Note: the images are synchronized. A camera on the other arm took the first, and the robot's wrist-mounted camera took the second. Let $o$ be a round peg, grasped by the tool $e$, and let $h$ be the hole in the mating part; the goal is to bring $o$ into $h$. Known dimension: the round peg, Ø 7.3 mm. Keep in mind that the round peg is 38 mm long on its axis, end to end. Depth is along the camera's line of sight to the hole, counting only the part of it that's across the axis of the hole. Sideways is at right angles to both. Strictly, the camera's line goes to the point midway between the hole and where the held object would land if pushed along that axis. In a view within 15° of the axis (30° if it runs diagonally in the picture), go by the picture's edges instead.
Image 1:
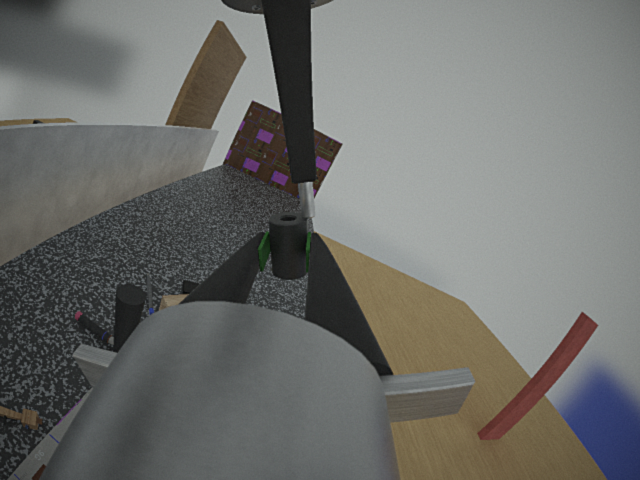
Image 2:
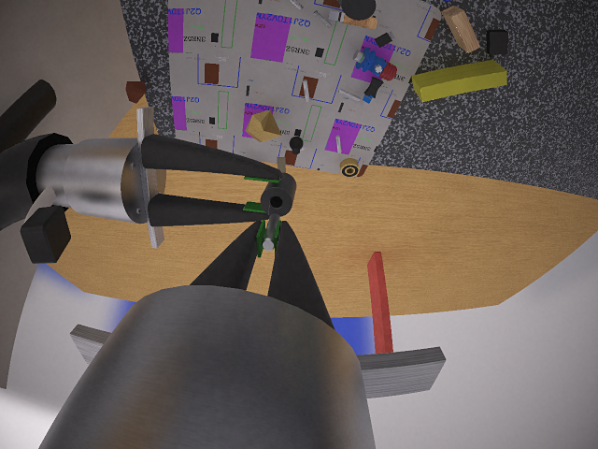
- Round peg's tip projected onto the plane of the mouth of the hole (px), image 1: (308, 217)
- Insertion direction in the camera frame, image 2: [0.08, -0.47, 0.88]
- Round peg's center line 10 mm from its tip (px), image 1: (306, 198)

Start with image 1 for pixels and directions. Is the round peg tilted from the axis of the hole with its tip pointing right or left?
Right

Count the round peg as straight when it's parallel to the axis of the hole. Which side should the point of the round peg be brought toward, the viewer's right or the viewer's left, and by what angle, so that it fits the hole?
The viewer's left, 6°
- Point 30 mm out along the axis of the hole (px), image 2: (267, 225)
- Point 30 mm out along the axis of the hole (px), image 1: (286, 160)

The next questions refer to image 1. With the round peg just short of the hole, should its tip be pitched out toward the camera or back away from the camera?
Back away from the camera

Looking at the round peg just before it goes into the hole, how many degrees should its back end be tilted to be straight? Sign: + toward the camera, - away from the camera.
+3°
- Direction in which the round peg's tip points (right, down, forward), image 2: [0.01, -0.38, 0.93]

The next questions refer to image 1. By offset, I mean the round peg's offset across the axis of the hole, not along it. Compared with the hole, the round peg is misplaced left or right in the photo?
Right

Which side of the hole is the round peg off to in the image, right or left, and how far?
Right, 11 mm
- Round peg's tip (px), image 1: (308, 217)
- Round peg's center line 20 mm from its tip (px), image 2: (271, 230)
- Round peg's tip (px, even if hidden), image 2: (275, 218)
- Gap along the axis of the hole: 0 mm
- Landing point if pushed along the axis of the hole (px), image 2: (275, 218)
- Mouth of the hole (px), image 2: (276, 202)
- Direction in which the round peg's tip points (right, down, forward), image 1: [0.10, 0.93, 0.35]
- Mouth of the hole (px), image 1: (288, 217)
